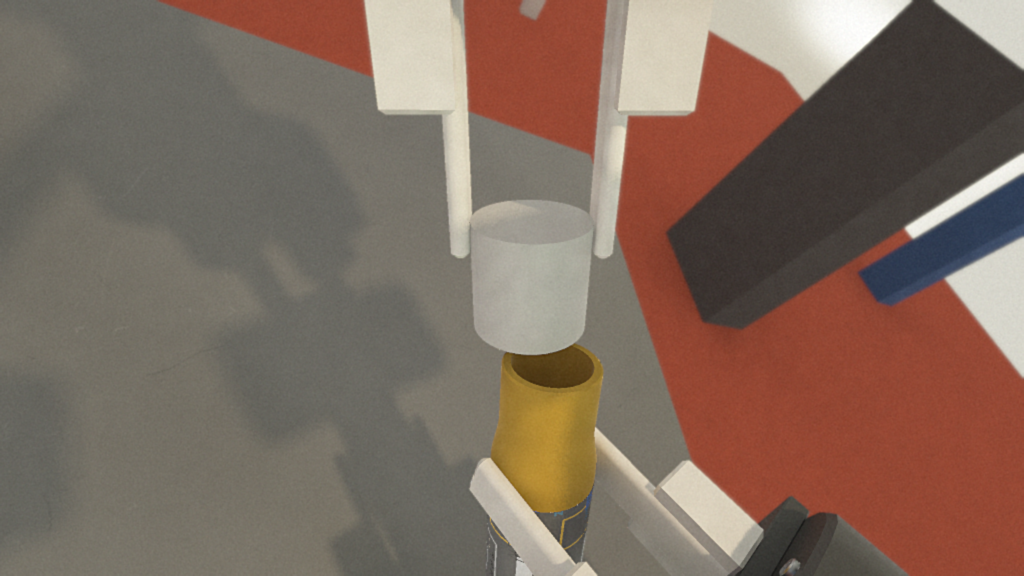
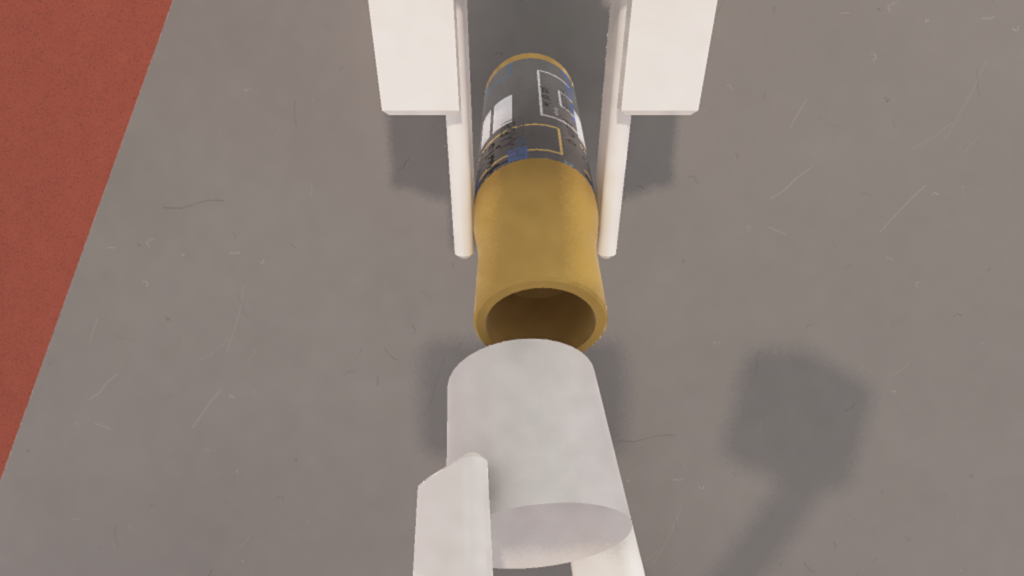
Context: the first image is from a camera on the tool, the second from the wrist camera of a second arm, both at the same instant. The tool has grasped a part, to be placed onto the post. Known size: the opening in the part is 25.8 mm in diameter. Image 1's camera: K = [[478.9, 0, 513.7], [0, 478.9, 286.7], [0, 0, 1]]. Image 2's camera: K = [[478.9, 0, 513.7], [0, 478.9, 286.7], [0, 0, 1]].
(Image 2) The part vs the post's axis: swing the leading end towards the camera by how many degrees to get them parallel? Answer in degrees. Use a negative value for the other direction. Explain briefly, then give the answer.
If it were straight, the part would be seen about 58° from end-on
It's seen about 57° from end-on
Its tail end leans 58 - 57 = 1° towards the camera, so its leading end points away from the camera
Answer: 1
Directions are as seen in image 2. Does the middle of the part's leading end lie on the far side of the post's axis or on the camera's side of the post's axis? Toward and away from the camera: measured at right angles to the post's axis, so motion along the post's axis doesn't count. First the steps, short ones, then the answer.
Image 2: leading end at [521, 384], post at [540, 325]
Image 1: leading end at [529, 322], post at [552, 363]
Let g be the gap along the axis, d the offset away from image 2's camera, and s the offset to the right in image 2
s ≈ -3.9 mm
In image 2 it looks 11.1 mm out along the axis: 0.78 g + 0.63 d + 0.02 s = 11.1
In image 1 it looks -7.0 mm across the axis (right is positive): -0.8 d - 0.6 s = -7.0
Solving: g = 4.9 mm, d = 11.7 mm
Answer: far side
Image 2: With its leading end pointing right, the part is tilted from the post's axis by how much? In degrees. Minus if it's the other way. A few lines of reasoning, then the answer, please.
Leading end at [521, 384]
20 mm back along its center line: [533, 486]
If it were straight, that would be at [522, 488]
The difference has a component of 10.6 px right
At about 6.05 px/mm, that's 10.6 / 6.05 = 1.8 mm
Its tail end leans asin(1.8 / 20) = 5° that way, so its leading end points left
Answer: -5
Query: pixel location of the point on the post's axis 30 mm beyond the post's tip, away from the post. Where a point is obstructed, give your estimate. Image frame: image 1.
[563, 246]
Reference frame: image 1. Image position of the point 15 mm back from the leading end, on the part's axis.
[530, 270]
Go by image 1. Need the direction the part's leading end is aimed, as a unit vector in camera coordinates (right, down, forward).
[0.00, 0.88, 0.48]
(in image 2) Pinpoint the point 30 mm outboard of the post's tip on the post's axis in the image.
[548, 491]
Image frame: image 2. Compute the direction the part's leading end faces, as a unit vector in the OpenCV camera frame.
[-0.09, -0.70, 0.71]
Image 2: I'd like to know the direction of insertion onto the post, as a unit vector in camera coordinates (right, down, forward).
[0.00, -0.72, 0.69]
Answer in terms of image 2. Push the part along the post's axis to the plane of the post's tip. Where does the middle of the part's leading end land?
[521, 362]
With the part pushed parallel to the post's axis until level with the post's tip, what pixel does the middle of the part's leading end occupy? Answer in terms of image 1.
[528, 339]
